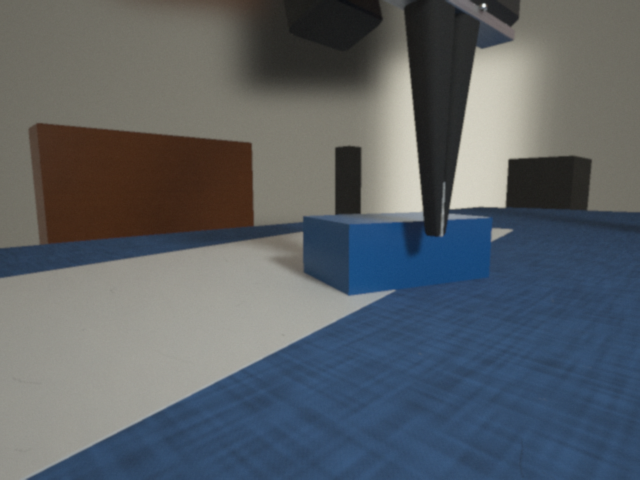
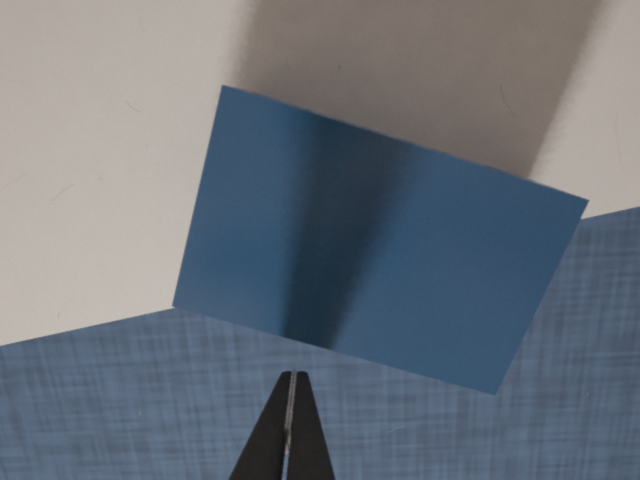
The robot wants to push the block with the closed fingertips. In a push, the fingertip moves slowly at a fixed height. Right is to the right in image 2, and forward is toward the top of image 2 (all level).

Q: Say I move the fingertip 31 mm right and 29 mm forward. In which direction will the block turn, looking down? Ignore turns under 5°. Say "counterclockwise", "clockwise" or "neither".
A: counterclockwise

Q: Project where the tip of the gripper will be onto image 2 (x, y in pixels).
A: (401, 290)

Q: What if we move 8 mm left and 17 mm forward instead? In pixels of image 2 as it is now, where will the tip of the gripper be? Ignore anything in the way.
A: (266, 327)

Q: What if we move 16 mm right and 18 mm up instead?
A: (349, 419)
